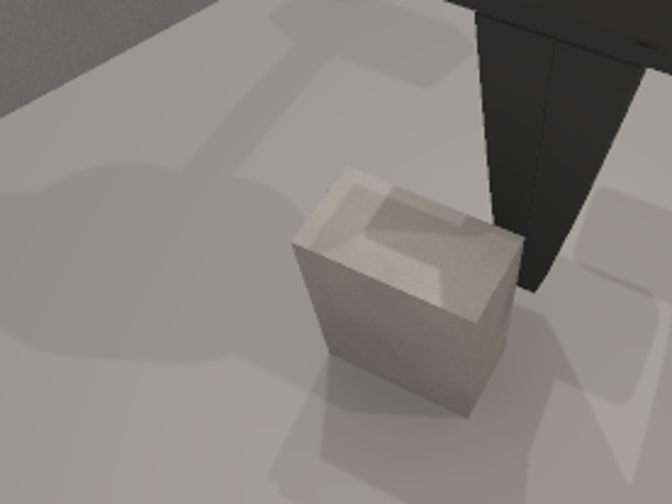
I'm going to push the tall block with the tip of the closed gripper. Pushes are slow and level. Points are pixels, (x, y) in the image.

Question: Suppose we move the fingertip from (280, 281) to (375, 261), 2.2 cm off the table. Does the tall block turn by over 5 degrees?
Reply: Yes.
